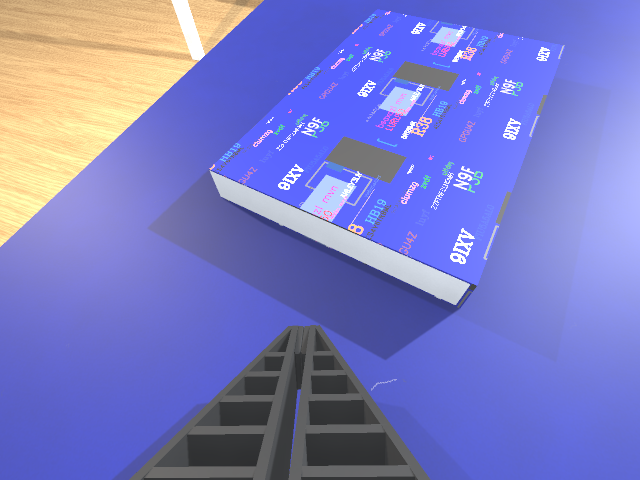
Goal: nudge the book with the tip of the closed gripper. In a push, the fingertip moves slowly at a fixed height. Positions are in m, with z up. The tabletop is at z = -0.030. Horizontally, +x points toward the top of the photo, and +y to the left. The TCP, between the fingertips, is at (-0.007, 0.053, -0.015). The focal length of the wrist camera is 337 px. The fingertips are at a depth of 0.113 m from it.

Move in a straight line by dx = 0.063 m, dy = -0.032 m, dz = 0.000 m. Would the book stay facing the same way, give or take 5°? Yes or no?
Yes

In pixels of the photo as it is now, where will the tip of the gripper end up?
(381, 197)
